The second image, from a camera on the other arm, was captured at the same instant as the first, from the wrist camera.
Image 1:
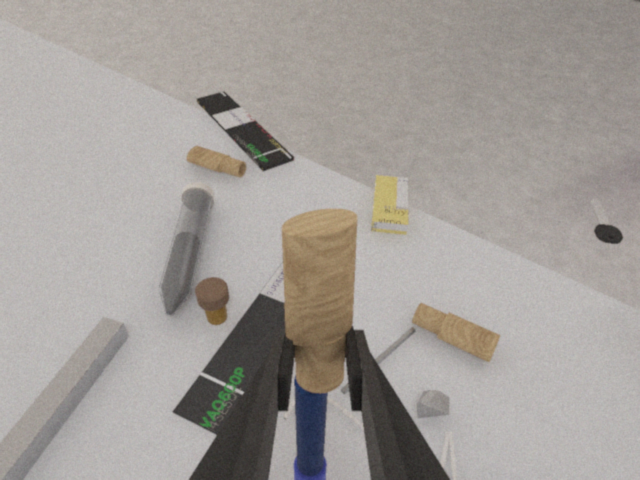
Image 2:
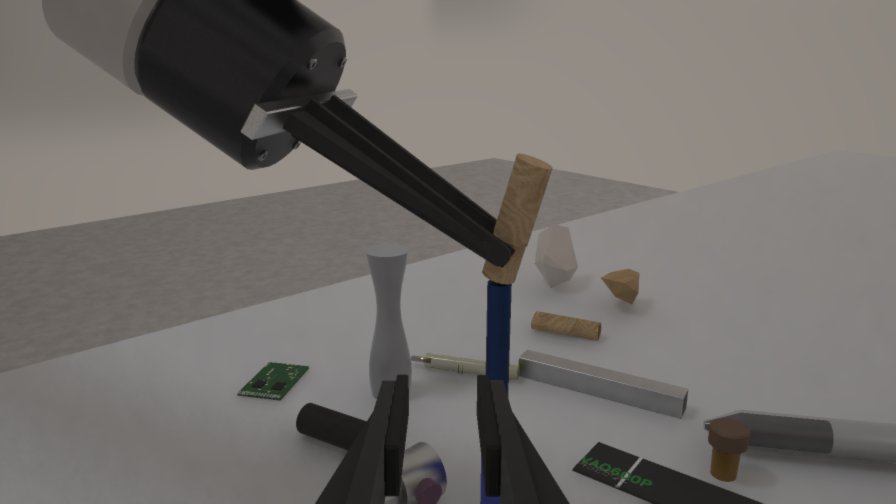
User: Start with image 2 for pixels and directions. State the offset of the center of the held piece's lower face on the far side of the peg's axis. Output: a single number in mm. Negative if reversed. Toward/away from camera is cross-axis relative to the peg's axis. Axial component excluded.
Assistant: -3
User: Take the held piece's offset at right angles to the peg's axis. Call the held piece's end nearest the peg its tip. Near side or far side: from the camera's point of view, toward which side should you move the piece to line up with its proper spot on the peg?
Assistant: Far side
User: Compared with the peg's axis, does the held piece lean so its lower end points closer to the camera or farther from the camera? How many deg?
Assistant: Farther, 1.0°
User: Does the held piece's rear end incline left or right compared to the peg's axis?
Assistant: Right
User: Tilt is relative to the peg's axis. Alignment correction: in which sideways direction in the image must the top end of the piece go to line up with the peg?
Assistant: Left
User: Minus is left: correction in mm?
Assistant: 1 mm
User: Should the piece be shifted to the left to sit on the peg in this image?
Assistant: No
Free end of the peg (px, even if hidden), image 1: (311, 377)
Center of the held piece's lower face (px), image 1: (319, 375)
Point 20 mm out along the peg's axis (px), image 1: (311, 340)
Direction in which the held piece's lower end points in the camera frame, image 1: [-0.01, 0.87, 0.48]
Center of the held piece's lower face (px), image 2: (498, 276)
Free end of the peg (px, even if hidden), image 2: (499, 279)
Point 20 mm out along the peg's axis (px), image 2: (500, 235)
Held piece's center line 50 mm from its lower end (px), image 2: (532, 167)
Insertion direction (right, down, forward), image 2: [0.00, 0.95, 0.30]
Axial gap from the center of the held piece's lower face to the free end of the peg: 2 mm
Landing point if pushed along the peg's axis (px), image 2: (498, 281)
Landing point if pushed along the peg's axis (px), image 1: (319, 378)
